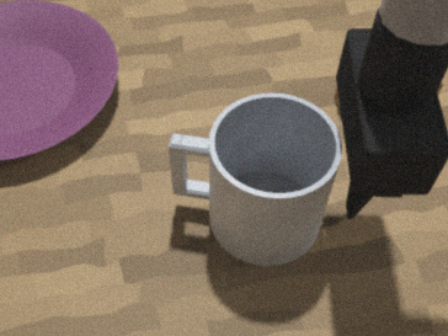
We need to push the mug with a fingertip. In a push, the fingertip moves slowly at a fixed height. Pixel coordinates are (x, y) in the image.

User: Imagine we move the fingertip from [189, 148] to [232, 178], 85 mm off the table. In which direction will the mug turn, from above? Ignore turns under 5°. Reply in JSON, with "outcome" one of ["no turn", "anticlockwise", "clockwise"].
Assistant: {"outcome": "anticlockwise"}
